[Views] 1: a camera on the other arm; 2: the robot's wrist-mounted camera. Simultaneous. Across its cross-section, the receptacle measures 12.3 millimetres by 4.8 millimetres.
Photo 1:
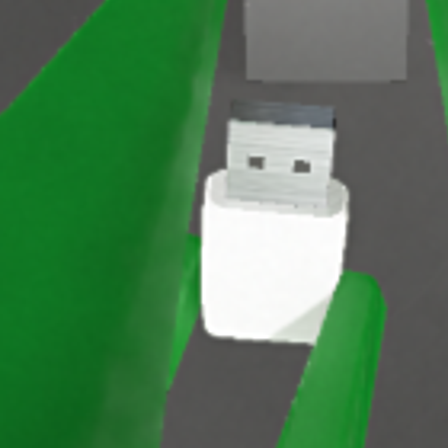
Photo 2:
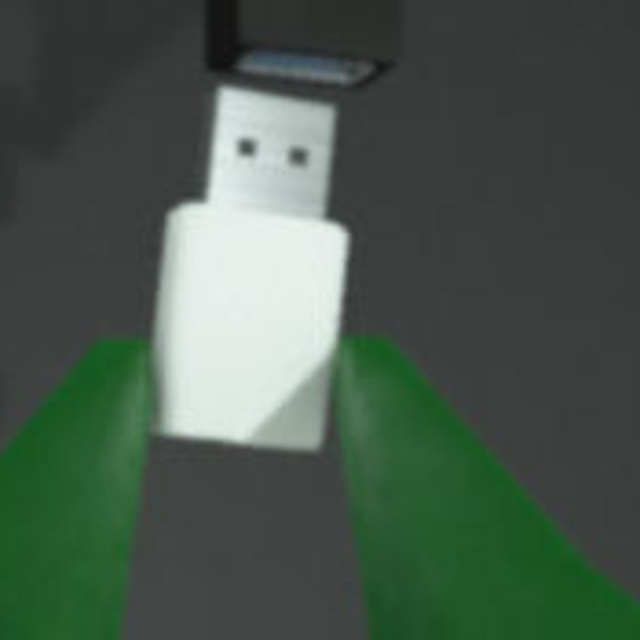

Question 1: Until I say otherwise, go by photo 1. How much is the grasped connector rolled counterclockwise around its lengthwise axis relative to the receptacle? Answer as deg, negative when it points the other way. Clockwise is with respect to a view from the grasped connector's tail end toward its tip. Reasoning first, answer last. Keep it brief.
Across its tip, its midline runs from [230, 109] to [335, 118]
Matched to the receptacle, that would run from [230, 110] to [335, 117]
So it's rolled about 2° counterclockwise
Answer: 2
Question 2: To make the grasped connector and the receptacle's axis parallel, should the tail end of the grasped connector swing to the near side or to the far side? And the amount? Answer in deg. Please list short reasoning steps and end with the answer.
Tip at [283, 113]
30 mm back along its center line: [268, 298]
If it were straight, that would be at [286, 317]
The difference has a component of 16.7 px to the far side
At about 4.97 px/mm, that's 16.7 / 4.97 = 3.4 mm
Its tail end leans asin(3.4 / 30) = 7° that way, so its tip points to the near side
Answer: 7° to the near side
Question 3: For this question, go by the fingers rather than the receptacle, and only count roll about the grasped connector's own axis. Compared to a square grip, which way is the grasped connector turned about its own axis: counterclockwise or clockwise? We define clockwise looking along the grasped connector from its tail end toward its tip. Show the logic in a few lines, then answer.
Across its tip, its midline runs from [230, 109] to [335, 118]
Square in the fingers, that would run from [234, 99] to [332, 128]
So it's rolled about 18° clockwise
Answer: clockwise
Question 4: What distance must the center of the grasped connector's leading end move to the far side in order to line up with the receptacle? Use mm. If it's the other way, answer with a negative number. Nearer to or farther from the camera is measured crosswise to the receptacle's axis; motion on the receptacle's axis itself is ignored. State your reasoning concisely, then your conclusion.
Photo 1: tip at [283, 113], receptacle at [326, 61]
Photo 2: tip at [271, 99], receptacle at [304, 67]
Let g be the gap along the axis, d the offset away from photo 1's camera, and s the offset to the right in photo 1
s ≈ -5.0 mm
In photo 1 it looks 6.0 mm out along the axis: 0.87 g - 0.49 d - 0.01 s = 6.0
In photo 2 it looks 3.1 mm out along the axis: 0.94 g + 0.3 d + 0.13 s = 3.1
Solving: g = 5.0 mm, d = -3.2 mm
Answer: 3.2
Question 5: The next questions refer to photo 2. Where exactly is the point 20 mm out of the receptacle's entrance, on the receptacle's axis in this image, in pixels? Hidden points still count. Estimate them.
[307, 258]
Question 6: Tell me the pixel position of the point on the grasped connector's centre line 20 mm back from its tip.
[249, 300]
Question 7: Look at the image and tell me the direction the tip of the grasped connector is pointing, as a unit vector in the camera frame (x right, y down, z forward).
[0.11, -0.99, 0.11]
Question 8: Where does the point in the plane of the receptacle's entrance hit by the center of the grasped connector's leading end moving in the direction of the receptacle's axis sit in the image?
[270, 52]
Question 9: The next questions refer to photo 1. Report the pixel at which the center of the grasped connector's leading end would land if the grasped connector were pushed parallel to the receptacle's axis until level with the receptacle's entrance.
[282, 75]
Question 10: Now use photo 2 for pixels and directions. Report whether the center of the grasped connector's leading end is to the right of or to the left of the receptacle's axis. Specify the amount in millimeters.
3.3 mm left
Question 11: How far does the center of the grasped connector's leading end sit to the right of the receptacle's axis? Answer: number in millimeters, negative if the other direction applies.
-3.3
